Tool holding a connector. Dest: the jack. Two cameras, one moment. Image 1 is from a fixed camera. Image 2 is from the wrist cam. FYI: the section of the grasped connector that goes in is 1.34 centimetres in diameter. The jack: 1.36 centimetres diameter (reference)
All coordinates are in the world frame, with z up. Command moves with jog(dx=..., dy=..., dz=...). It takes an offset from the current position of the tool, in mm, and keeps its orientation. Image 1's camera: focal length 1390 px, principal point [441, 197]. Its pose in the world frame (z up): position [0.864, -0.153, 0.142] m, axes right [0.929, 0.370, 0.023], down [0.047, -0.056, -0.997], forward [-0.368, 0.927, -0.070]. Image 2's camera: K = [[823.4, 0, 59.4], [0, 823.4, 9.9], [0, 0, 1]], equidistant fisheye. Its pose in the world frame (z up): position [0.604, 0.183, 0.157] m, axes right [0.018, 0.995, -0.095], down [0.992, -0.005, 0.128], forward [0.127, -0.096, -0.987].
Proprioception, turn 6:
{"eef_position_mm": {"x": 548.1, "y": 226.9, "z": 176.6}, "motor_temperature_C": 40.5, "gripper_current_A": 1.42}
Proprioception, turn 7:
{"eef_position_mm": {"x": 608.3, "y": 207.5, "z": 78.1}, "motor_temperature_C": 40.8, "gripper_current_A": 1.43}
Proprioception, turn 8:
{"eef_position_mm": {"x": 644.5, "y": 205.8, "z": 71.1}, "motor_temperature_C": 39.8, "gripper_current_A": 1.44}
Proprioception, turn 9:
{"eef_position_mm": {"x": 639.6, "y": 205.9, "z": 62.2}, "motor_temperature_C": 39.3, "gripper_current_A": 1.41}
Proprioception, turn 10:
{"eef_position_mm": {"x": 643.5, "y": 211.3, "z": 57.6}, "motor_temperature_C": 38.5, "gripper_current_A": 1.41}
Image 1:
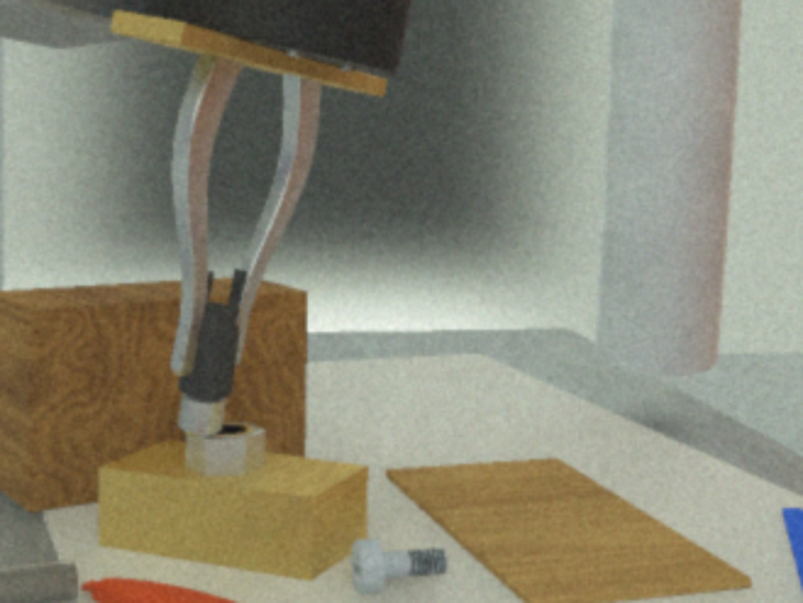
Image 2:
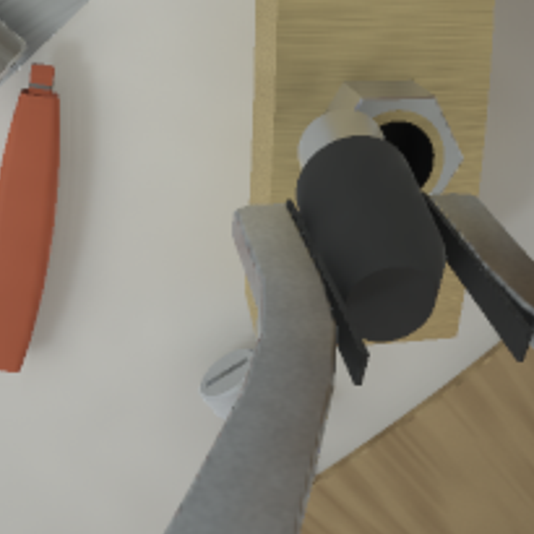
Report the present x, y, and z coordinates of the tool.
{"x": 643.5, "y": 211.3, "z": 57.6}
